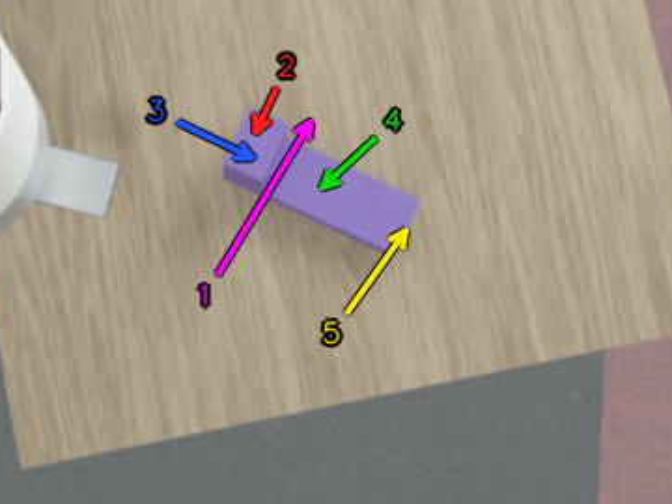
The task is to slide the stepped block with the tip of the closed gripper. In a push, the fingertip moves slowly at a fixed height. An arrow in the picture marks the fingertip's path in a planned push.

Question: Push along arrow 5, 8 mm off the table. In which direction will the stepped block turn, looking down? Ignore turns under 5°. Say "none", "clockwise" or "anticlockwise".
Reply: anticlockwise
